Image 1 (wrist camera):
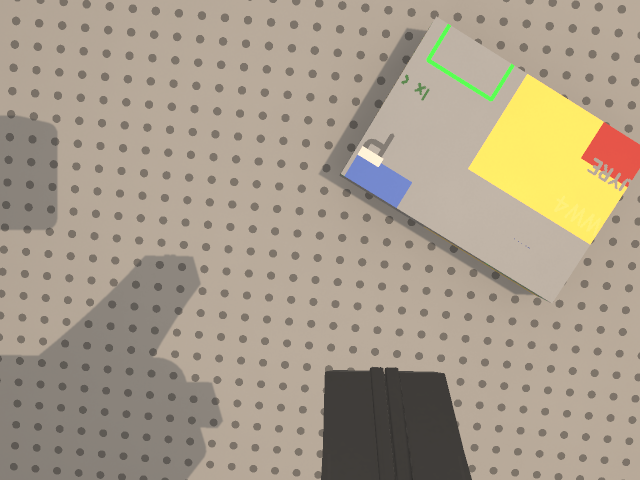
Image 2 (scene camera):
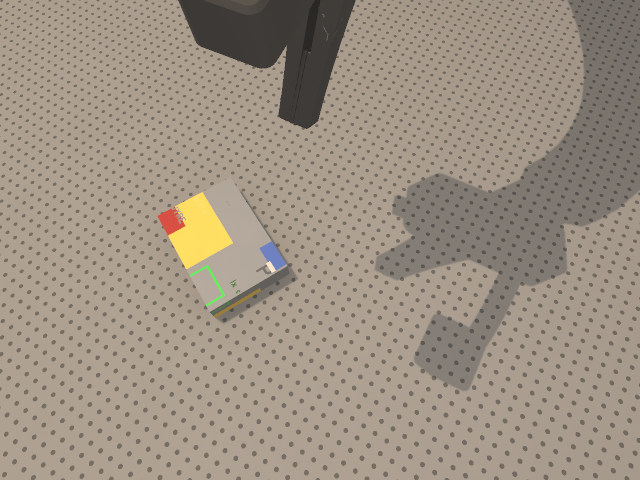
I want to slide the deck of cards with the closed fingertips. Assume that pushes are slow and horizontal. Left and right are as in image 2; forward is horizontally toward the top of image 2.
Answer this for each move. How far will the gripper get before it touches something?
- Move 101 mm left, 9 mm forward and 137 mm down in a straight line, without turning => About 157 mm
